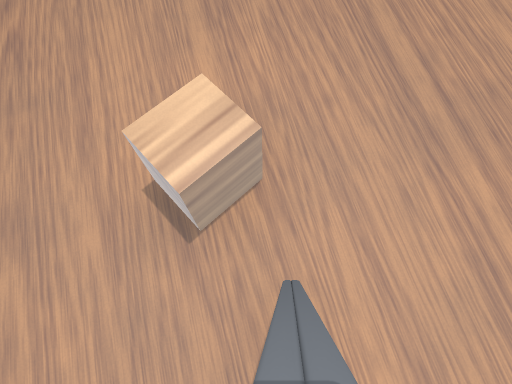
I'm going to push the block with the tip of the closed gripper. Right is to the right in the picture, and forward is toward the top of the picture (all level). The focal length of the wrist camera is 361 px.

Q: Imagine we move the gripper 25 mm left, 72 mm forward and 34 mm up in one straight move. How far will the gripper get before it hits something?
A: About 49 mm

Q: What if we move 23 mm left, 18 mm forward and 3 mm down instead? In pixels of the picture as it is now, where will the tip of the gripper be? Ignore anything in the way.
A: [233, 242]
